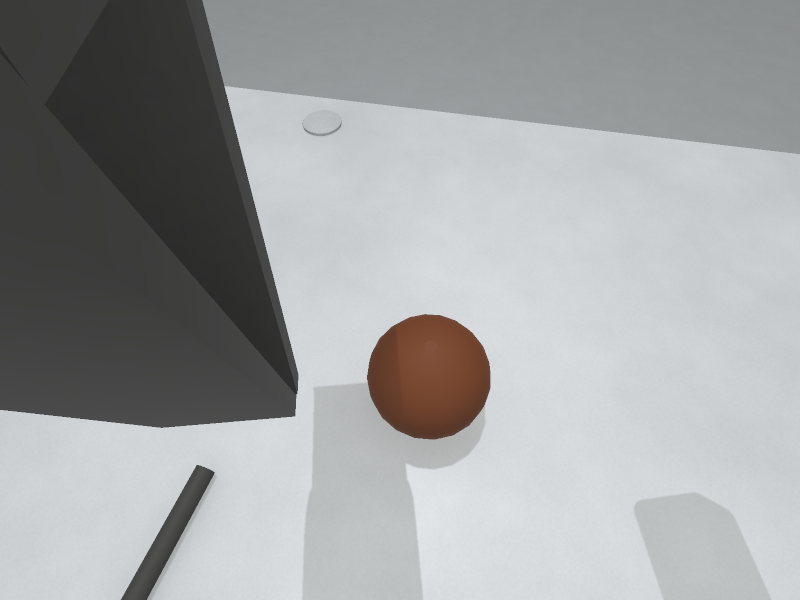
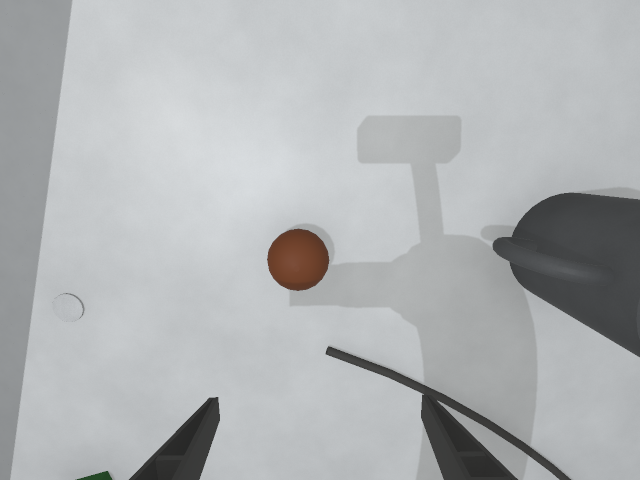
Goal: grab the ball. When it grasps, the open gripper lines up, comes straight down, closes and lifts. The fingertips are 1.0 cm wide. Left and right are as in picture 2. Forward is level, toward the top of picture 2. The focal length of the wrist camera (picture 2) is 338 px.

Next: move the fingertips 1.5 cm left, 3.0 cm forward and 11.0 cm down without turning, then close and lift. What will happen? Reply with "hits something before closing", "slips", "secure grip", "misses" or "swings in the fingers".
secure grip
